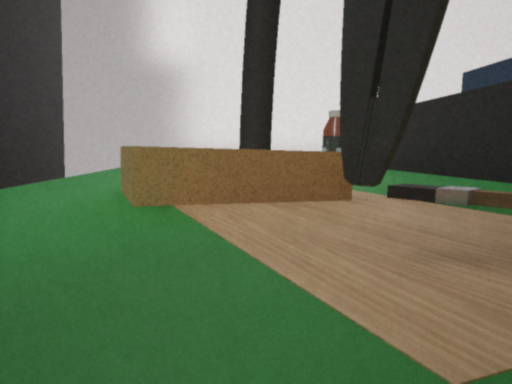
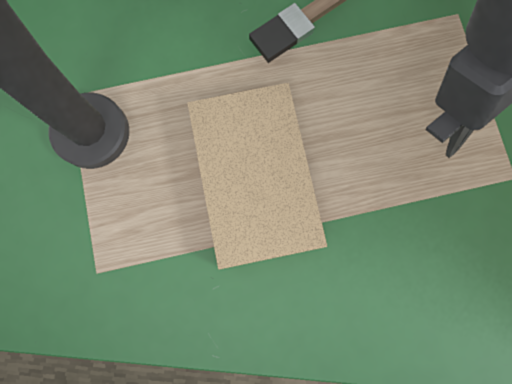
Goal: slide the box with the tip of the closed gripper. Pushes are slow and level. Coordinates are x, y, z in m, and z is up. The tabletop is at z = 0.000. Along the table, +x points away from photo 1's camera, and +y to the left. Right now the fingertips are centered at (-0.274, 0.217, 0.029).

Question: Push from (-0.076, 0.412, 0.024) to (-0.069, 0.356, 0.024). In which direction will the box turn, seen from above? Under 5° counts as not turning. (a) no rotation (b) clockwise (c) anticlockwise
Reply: a
